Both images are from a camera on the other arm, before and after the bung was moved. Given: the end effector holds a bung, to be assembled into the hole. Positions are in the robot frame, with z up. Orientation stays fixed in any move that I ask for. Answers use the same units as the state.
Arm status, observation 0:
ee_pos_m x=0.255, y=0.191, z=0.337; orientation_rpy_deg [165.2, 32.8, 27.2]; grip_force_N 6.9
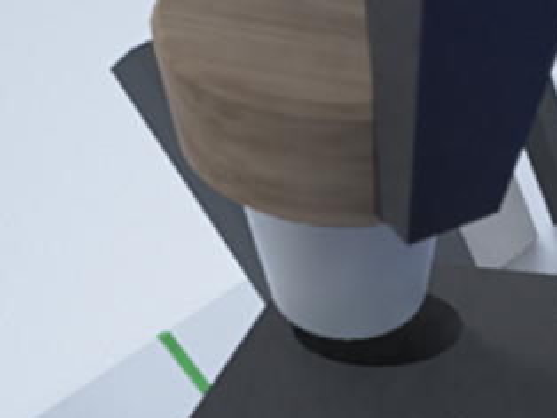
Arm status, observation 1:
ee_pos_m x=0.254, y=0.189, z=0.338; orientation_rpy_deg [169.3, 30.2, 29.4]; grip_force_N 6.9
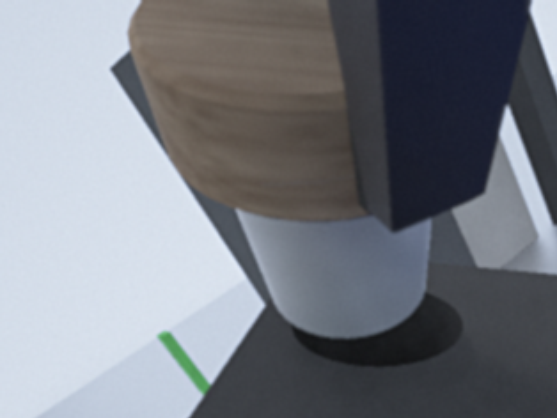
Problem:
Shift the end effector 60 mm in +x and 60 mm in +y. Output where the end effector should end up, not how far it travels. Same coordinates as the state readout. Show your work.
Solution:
Now at x=0.254, y=0.189, z=0.338
Move by x=0.060, y=0.060, z=0.000
x: 0.254 + 0.060 = 0.314
y: 0.189 + 0.060 = 0.249
z: 0.338 + 0.000 = 0.338
=> x=0.314, y=0.249, z=0.338
